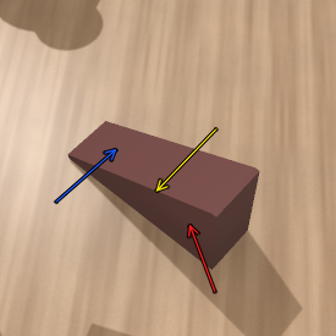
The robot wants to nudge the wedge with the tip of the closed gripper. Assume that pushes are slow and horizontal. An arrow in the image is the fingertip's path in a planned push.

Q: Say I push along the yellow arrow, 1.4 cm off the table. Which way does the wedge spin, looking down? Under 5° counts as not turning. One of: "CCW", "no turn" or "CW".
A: CCW
